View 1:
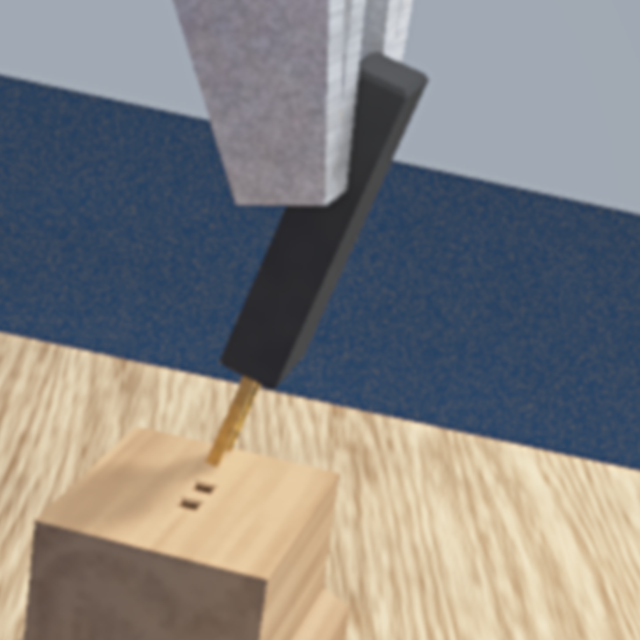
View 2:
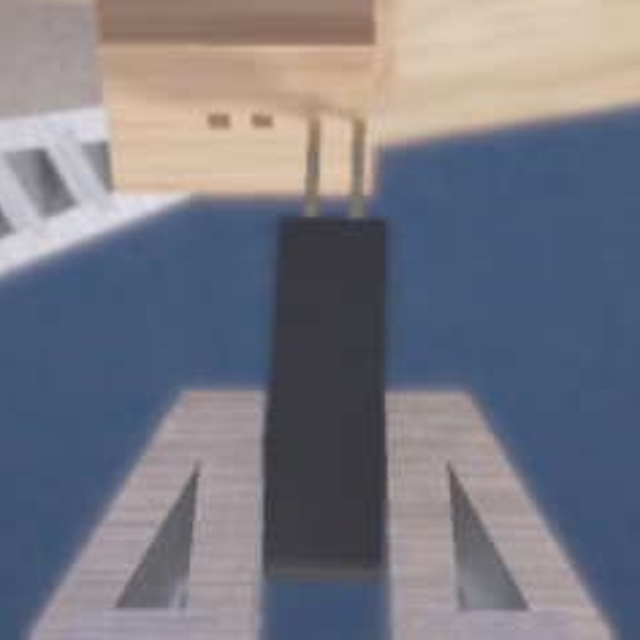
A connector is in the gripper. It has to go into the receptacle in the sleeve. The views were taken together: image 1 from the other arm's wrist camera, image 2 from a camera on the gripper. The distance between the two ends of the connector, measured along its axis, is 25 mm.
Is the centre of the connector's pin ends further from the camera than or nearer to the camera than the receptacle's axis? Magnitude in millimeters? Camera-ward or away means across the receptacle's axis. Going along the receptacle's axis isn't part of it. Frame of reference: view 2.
nearer, 1 mm

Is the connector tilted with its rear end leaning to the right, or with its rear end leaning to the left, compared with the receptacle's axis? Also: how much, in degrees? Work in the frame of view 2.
left, 1°

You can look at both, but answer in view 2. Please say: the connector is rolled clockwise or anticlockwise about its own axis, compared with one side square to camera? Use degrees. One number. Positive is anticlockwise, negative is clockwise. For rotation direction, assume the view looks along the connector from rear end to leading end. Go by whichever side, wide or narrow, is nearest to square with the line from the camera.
+1

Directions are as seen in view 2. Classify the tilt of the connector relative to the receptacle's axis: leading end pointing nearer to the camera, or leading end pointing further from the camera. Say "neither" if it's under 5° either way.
nearer

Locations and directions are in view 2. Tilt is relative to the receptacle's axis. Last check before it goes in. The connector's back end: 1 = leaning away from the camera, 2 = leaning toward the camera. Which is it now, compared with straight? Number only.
1
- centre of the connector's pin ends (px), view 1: [219, 454]
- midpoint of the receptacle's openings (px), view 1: [195, 495]
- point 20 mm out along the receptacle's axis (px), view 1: [237, 146]
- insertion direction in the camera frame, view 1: [-0.11, 0.96, 0.26]
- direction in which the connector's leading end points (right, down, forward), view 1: [-0.35, 0.87, 0.36]
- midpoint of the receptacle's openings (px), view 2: [239, 122]
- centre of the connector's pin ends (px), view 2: [337, 122]
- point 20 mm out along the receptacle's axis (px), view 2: [223, 423]
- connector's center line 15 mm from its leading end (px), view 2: [328, 377]
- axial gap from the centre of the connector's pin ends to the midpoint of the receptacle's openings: 0 mm
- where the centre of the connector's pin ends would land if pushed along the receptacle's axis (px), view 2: [337, 118]
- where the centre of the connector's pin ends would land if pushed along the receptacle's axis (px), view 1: [219, 459]

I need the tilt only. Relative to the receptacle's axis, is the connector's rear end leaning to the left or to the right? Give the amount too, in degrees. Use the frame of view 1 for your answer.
right, 15°

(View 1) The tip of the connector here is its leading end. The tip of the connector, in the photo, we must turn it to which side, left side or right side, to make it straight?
right
